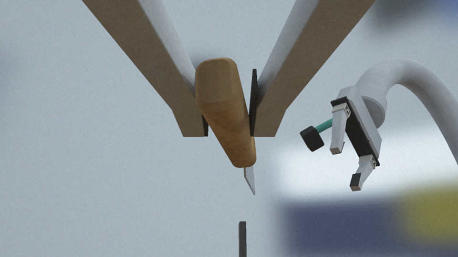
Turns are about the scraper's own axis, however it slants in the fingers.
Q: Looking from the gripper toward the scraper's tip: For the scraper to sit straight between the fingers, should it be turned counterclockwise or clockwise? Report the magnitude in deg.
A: Clockwise, 3°
